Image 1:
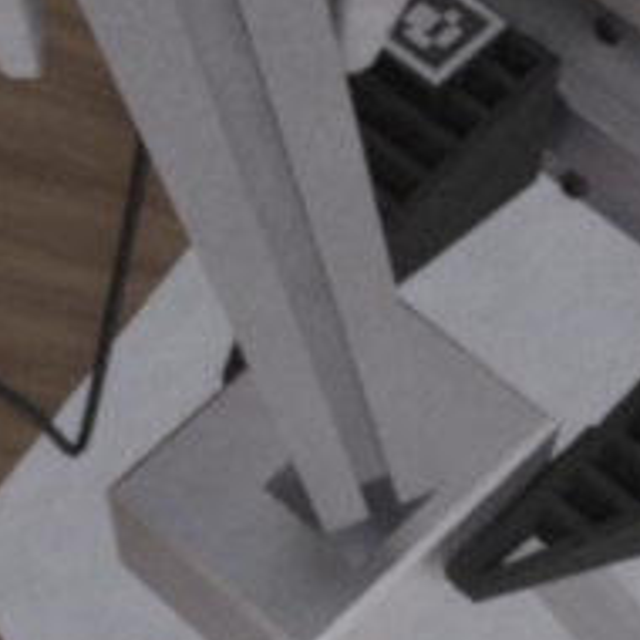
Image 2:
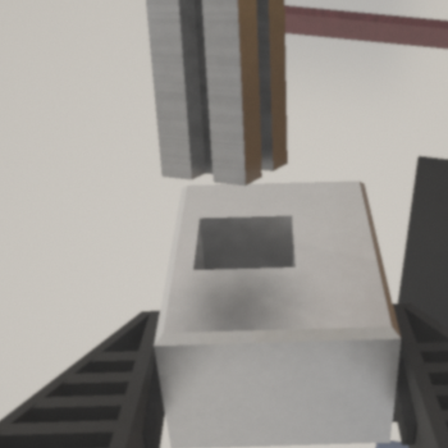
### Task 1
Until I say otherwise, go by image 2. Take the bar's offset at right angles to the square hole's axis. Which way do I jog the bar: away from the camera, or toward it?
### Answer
toward

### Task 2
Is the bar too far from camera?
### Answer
Yes

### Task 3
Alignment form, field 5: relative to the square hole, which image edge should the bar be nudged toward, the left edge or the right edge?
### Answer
Right edge

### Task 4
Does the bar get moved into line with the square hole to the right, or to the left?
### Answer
right

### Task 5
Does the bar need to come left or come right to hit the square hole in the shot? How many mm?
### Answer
Right, 2.3 mm

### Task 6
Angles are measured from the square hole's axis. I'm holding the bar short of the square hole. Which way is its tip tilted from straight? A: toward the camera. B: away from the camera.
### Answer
A

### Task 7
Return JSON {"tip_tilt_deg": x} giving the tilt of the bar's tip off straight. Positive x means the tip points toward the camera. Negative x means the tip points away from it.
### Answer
{"tip_tilt_deg": 13}
